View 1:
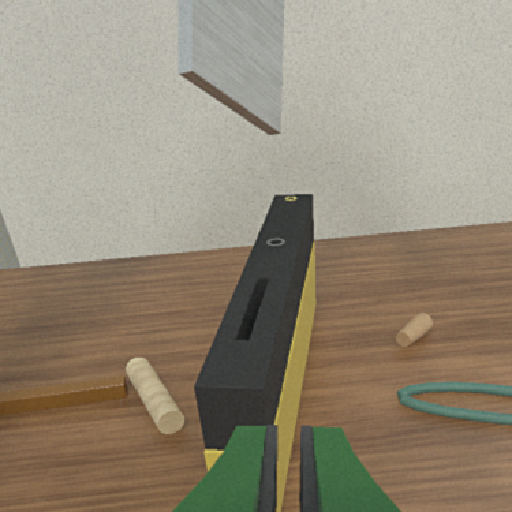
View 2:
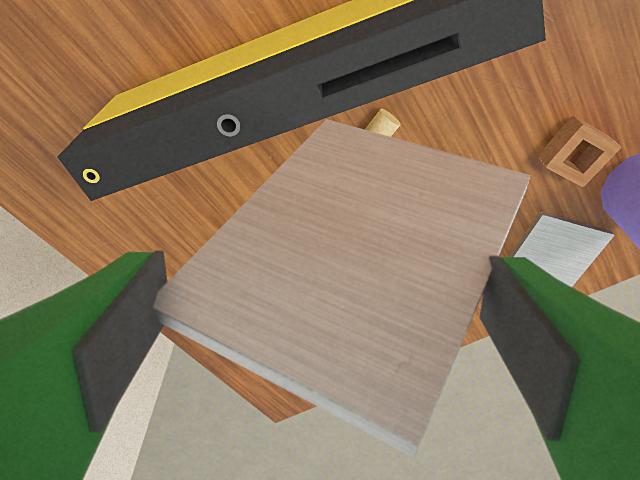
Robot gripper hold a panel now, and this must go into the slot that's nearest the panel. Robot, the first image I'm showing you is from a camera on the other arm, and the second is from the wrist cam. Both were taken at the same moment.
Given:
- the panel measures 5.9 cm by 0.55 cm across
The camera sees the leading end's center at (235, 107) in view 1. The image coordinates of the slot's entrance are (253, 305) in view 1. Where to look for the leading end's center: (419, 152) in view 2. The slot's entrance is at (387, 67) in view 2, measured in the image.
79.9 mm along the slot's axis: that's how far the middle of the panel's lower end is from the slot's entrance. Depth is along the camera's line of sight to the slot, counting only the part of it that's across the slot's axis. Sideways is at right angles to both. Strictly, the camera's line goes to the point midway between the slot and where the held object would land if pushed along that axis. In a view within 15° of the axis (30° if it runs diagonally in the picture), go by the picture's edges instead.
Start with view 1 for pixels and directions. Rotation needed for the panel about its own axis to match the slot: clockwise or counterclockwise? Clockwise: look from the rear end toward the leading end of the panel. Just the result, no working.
Counterclockwise
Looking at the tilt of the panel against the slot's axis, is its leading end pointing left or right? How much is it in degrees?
Left, 7°
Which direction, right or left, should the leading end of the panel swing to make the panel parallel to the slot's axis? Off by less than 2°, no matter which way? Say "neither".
Right
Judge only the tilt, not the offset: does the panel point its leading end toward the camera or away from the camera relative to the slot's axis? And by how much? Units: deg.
Toward, 31°
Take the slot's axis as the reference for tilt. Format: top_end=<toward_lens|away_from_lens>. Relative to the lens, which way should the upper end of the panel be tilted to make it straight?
top_end=toward_lens
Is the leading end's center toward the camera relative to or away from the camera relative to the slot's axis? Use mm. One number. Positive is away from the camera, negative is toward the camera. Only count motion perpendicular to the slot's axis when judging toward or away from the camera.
0
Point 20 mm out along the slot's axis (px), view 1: (249, 263)
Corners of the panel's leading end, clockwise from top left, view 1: (178, 74), (192, 70), (281, 133), (269, 135)
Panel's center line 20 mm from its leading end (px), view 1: (236, 48)
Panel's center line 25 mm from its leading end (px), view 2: (381, 207)
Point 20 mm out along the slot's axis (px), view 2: (392, 83)
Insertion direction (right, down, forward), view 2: [0.00, -0.59, 0.81]
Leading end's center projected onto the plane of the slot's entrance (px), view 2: (387, 67)
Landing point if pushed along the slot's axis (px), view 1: (253, 305)
